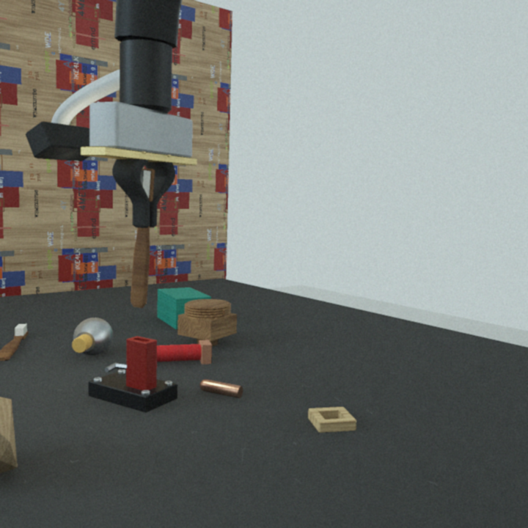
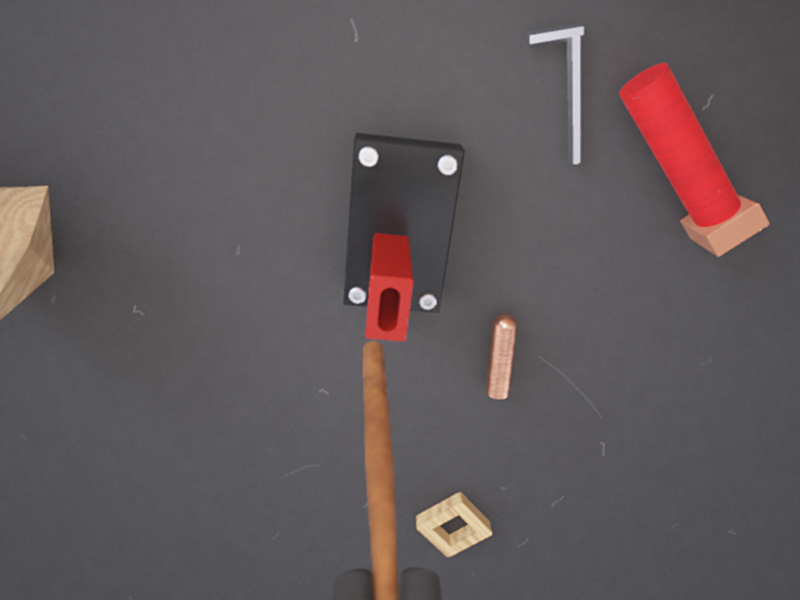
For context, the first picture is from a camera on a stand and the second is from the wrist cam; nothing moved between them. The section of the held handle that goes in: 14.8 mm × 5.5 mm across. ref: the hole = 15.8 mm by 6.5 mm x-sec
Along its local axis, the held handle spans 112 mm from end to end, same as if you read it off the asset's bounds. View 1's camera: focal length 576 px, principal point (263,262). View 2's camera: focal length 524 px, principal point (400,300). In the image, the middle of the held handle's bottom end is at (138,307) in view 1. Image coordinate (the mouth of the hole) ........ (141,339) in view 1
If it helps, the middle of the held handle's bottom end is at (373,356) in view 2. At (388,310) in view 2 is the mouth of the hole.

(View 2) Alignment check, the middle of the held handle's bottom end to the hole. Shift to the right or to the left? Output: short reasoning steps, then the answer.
Leading end at (373,356), hole at (388,310)
Gap along the axis ≈ 28.1 mm
Pushed straight in, it lands at (375,308)
Its miss has a component of 13.2 px to the left
Scale that way ≈ 3.14 px/mm
Offset = 13.2 / 3.14 = 4.2 mm
Answer: right
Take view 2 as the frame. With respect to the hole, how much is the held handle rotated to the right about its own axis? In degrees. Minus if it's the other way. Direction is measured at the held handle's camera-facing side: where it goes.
-7
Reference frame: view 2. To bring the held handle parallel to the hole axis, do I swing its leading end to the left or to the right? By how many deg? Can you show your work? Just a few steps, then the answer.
Leading end at (373,356)
50 mm back along its center line: (381,508)
If it were straight, that would be at (366,502)
The difference has a component of 15.3 px to the right
At about 5.4 px/mm, that's 15.3 / 5.4 = 2.8 mm
Its rear end leans asin(2.8 / 50) = 3° that way, so its leading end points to the left
Answer: 3° right
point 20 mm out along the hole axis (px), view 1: (141,316)
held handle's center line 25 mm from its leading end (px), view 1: (140,276)
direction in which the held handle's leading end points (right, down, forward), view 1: [-0.09, 0.99, 0.08]
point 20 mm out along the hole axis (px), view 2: (388,342)
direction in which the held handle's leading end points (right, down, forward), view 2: [-0.08, -0.47, 0.88]
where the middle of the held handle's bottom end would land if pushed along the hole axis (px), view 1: (138,340)
